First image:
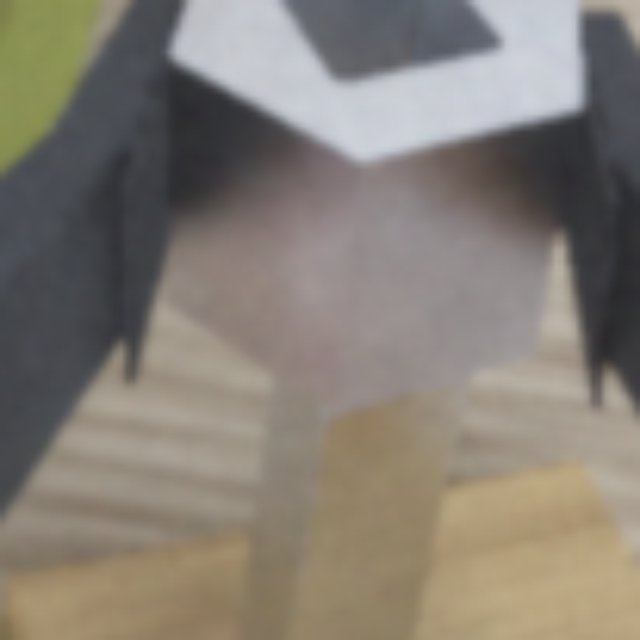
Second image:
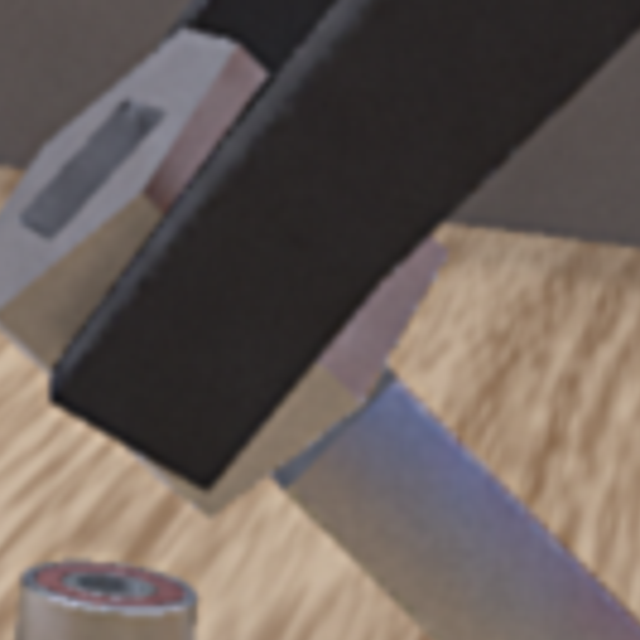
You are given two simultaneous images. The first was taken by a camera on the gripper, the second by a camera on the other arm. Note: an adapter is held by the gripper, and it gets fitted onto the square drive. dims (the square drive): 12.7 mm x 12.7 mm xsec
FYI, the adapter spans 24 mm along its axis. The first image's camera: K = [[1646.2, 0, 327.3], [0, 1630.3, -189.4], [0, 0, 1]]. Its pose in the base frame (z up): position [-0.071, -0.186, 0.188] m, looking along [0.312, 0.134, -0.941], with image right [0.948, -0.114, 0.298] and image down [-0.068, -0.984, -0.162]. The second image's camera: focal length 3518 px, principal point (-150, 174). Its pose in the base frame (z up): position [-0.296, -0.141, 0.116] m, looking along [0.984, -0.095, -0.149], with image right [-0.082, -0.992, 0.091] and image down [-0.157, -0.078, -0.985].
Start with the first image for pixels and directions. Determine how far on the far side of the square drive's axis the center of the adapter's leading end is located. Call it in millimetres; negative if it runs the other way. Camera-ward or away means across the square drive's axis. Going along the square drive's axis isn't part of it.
-2

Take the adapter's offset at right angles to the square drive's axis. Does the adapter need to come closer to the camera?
No.

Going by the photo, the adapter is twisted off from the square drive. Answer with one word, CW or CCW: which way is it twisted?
CCW

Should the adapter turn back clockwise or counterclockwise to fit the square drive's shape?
clockwise

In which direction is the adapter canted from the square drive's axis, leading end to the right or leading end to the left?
right

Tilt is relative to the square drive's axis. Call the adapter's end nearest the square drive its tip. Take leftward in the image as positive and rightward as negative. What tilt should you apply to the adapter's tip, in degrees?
2°
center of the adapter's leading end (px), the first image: (359, 256)
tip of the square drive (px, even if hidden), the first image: (382, 282)
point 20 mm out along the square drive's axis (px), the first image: (415, 90)
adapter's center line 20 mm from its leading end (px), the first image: (380, 51)
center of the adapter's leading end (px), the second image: (301, 370)
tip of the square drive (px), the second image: (324, 416)
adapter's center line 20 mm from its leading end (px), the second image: (122, 198)
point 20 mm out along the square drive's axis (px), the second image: (150, 241)
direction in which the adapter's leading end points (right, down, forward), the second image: [0.72, 0.67, 0.20]
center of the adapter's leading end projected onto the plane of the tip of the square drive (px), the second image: (344, 413)
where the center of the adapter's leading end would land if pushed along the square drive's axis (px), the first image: (352, 300)
